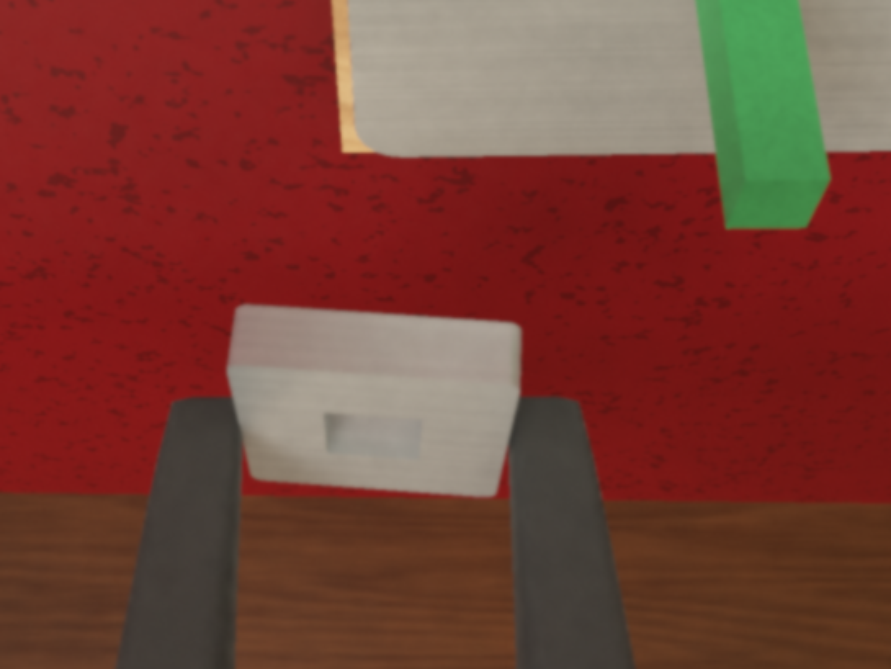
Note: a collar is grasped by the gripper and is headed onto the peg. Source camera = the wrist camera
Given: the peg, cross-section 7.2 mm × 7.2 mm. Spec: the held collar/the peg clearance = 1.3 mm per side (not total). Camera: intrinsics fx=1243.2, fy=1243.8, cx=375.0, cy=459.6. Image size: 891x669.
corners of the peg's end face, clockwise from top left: (745, 180), (830, 179), (805, 227), (725, 228)
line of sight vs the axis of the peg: 57 degrees
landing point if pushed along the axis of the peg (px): (378, 338)
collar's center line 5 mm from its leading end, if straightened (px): (378, 422)
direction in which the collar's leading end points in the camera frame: [0.08, -0.91, 0.40]
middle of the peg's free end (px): (776, 204)
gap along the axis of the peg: 4.8 mm

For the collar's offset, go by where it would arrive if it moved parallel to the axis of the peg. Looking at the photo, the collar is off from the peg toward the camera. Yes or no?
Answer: No

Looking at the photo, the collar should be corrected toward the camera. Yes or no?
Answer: Yes
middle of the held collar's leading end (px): (378, 378)

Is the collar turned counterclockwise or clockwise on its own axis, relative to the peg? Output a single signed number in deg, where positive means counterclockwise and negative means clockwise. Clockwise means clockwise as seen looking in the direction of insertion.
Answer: -1
